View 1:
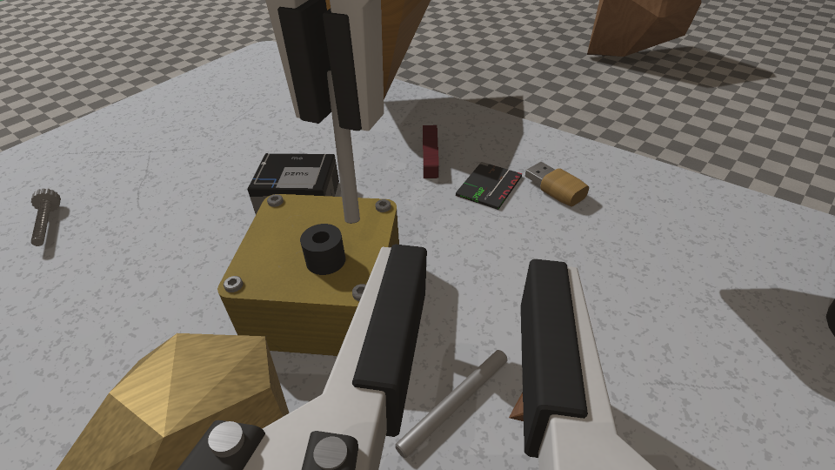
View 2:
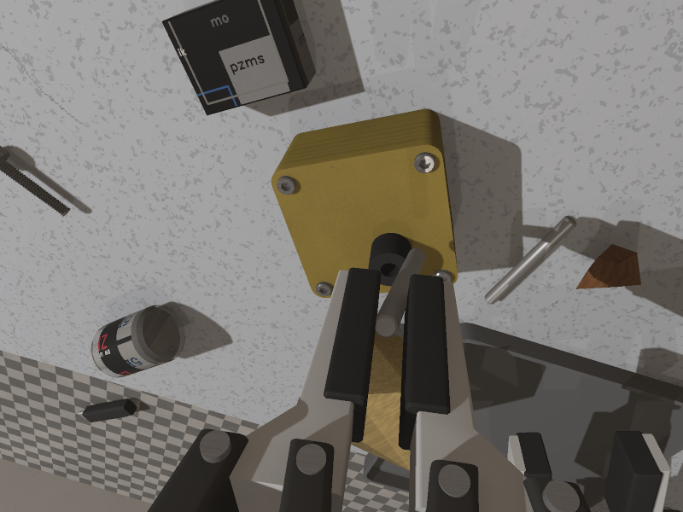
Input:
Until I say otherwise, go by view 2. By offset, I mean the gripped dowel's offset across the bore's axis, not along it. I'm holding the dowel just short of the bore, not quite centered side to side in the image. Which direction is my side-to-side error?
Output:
Rightward.
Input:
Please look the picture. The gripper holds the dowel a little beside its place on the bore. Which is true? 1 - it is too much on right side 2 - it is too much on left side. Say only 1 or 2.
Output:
1
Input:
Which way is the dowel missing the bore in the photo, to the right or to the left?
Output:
It's missing it to the right.
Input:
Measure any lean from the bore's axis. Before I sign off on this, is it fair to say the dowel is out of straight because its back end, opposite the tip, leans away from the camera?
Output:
No
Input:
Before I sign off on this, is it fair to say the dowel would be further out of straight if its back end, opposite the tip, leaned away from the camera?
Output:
No
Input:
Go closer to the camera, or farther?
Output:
Farther.
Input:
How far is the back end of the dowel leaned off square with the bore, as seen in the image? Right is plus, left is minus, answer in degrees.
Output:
-8.3°
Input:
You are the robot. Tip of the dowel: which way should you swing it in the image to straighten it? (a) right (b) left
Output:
b
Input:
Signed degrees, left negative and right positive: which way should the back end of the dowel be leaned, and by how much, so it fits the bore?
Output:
+8.3°
